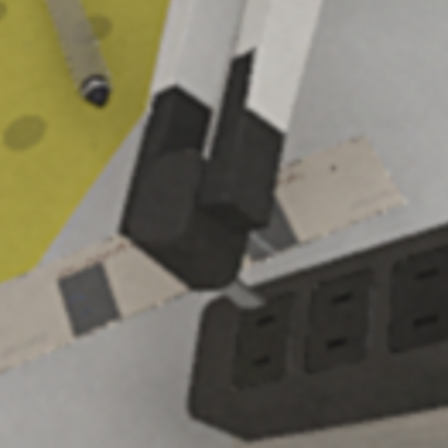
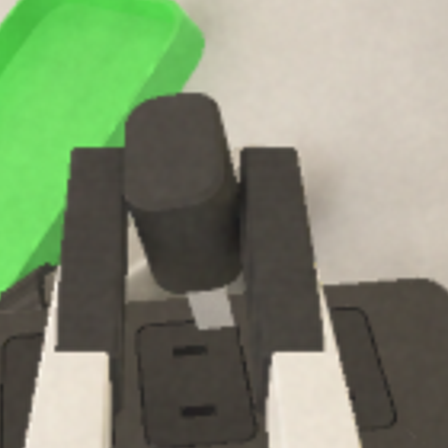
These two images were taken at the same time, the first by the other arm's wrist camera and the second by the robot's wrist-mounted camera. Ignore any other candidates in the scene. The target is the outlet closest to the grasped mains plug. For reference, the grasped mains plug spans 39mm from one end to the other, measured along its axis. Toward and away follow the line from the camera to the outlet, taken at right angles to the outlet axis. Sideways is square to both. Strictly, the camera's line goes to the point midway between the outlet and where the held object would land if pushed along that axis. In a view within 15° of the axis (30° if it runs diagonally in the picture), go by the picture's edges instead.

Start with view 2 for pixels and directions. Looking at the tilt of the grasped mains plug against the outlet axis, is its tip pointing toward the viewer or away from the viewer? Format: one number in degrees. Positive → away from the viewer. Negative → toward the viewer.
2
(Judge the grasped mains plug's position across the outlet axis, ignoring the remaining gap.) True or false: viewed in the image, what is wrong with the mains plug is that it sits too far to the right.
True
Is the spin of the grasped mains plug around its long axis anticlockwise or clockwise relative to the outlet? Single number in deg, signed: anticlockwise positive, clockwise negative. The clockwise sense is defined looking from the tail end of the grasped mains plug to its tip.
-6
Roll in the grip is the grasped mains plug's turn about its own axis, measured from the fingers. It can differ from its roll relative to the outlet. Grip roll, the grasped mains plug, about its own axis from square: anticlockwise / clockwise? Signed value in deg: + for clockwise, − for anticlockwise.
0
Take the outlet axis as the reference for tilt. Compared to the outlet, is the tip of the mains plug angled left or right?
Right.
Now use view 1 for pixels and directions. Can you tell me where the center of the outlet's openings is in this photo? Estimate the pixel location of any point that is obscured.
(339, 320)
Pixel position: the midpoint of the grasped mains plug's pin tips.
(259, 280)
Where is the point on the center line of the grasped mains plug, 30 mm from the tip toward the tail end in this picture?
(188, 217)
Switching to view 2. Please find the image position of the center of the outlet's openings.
(194, 380)
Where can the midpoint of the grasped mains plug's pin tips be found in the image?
(215, 293)
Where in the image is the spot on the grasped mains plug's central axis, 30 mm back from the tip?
(183, 183)
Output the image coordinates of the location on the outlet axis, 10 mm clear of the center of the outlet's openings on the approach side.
(195, 350)
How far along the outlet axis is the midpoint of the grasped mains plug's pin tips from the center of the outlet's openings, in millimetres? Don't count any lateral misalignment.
27 mm
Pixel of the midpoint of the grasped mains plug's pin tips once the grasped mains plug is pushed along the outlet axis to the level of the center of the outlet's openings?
(209, 378)
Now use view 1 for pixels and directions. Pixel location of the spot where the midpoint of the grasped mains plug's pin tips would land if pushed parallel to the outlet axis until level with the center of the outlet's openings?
(329, 323)
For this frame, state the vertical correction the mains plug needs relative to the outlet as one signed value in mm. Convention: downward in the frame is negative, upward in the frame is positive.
+2 mm
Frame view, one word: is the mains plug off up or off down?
down
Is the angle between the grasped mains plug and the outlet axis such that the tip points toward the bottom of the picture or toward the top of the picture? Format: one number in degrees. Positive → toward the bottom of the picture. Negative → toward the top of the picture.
7
